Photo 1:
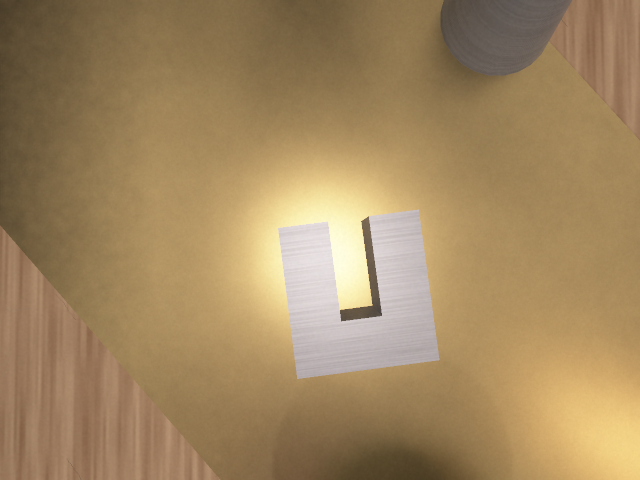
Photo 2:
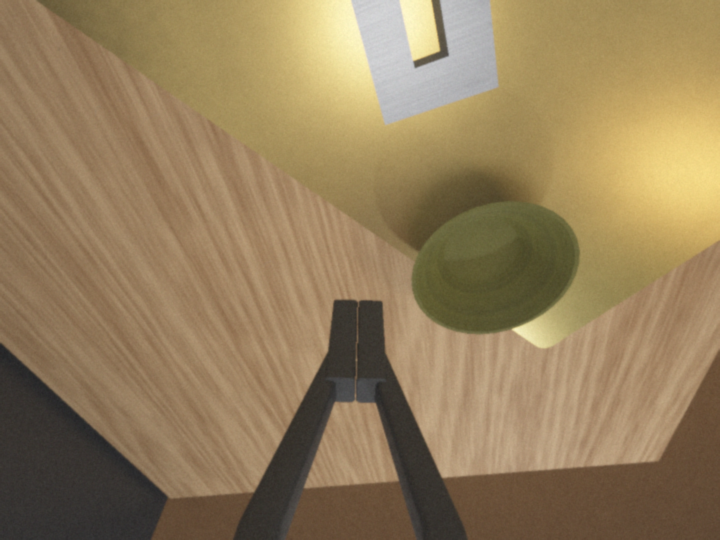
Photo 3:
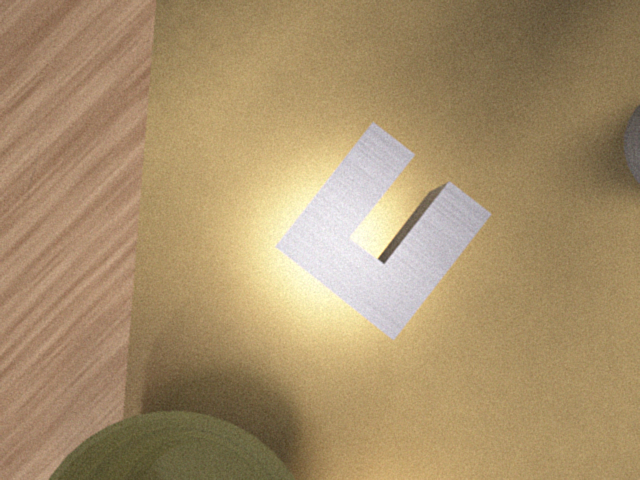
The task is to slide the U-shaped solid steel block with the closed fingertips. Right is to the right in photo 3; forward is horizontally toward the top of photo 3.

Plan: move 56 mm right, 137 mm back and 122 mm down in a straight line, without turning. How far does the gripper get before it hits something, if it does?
All the way
